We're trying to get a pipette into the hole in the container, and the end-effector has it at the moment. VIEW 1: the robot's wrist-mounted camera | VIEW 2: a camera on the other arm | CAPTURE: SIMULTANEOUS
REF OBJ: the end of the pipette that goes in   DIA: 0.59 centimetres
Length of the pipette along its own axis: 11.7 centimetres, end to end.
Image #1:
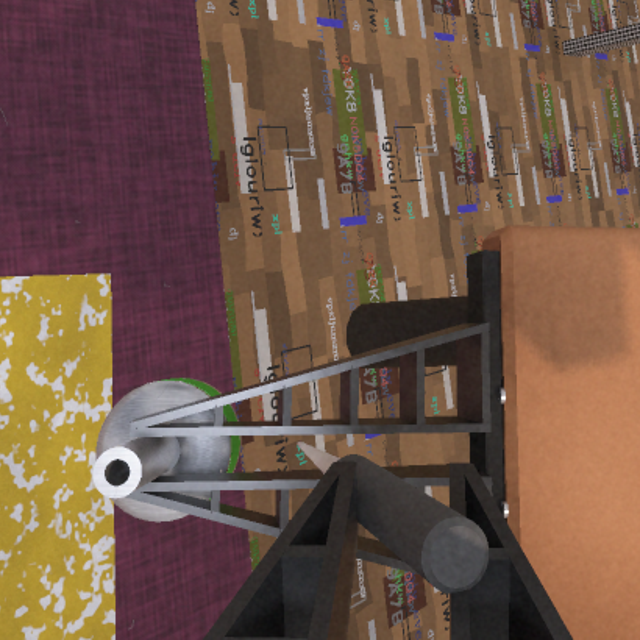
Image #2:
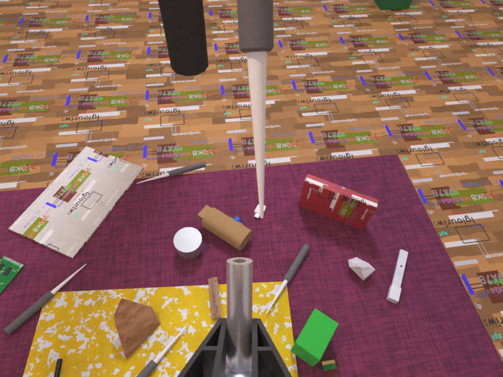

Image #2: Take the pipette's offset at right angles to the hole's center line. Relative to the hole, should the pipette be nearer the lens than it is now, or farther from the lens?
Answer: Farther
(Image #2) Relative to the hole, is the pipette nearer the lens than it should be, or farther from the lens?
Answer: Nearer
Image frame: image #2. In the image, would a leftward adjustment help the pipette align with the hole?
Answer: Yes
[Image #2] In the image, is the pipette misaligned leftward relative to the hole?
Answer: No
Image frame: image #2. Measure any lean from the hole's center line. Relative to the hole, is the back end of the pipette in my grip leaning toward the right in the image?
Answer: No
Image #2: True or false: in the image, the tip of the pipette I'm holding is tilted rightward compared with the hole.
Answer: True
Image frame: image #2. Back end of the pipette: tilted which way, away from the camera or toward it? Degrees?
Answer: Toward the camera, 16°
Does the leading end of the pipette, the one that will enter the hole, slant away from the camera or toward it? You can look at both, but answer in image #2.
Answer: away
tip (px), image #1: [299, 443]
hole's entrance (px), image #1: [117, 472]
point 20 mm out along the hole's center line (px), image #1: [97, 482]
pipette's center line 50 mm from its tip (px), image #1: [347, 477]
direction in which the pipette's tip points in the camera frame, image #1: [-0.30, 0.19, 0.93]
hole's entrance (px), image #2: [239, 260]
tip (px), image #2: [261, 217]
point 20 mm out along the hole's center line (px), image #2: [239, 221]
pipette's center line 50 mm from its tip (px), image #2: [256, 64]
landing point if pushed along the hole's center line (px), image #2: [261, 302]
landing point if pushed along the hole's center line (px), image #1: [308, 433]
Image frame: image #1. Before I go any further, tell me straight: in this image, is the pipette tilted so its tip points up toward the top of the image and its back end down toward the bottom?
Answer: Yes
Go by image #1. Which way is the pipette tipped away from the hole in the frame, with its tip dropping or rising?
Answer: rising
